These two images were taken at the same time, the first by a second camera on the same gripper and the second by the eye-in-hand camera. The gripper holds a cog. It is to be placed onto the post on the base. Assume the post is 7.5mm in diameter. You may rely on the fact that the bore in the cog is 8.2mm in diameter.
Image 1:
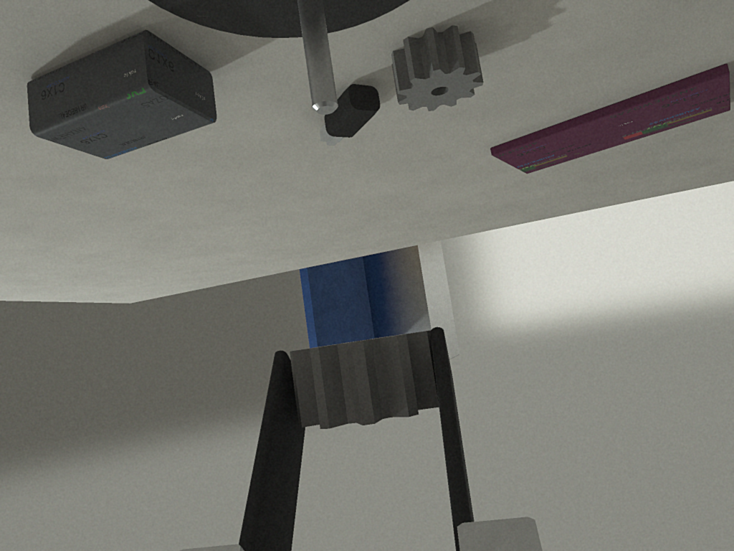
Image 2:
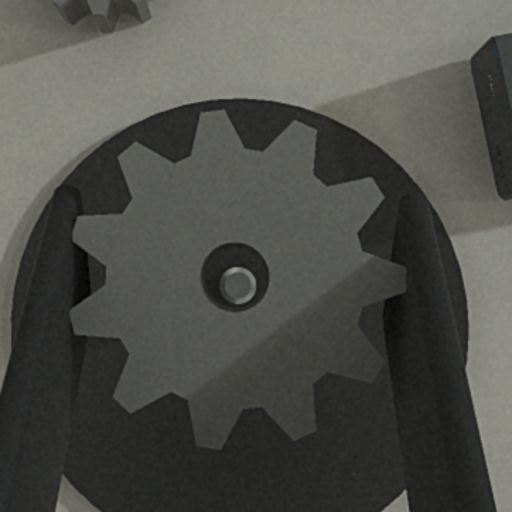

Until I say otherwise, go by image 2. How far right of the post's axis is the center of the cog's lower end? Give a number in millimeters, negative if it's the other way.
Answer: -0.4
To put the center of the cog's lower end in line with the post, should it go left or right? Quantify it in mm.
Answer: Right, 0.4 mm
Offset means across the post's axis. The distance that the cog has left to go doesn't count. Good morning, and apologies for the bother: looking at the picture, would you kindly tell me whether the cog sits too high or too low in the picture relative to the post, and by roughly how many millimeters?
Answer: Too high, by 1.3 mm
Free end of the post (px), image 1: x=325, y=110
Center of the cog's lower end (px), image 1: x=361, y=340
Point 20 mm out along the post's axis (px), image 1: x=335, y=176
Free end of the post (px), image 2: x=237, y=285
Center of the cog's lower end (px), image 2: x=235, y=277
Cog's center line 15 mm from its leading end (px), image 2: x=234, y=277
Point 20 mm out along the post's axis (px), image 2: x=238, y=286
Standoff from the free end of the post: 66.9 mm
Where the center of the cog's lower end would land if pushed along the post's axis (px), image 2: x=235, y=279
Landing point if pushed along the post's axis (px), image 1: x=328, y=111
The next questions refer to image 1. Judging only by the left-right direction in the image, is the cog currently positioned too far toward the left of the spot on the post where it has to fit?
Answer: No
